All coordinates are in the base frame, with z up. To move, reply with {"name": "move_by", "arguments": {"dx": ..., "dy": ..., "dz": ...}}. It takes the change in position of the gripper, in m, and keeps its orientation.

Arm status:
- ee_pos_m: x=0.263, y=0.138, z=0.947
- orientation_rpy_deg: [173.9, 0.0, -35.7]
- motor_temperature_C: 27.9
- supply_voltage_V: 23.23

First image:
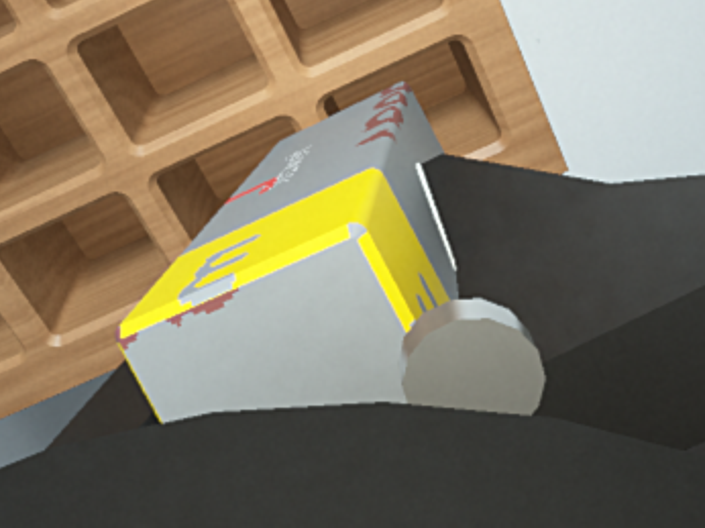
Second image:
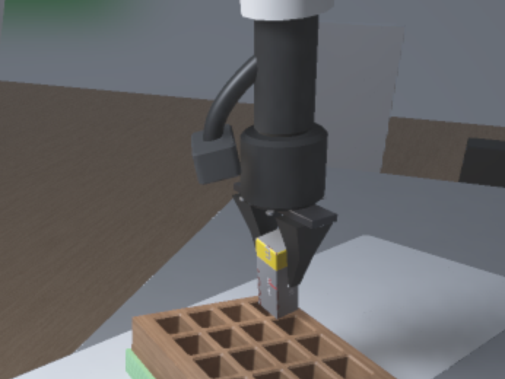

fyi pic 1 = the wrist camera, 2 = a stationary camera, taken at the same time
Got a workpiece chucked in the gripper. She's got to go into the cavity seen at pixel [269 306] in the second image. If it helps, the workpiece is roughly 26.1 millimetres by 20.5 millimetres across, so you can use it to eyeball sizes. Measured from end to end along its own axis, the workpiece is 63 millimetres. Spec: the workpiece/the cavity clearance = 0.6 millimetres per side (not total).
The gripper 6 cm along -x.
{"name": "move_by", "arguments": {"dx": -0.060, "dy": 0.000, "dz": 0.000}}
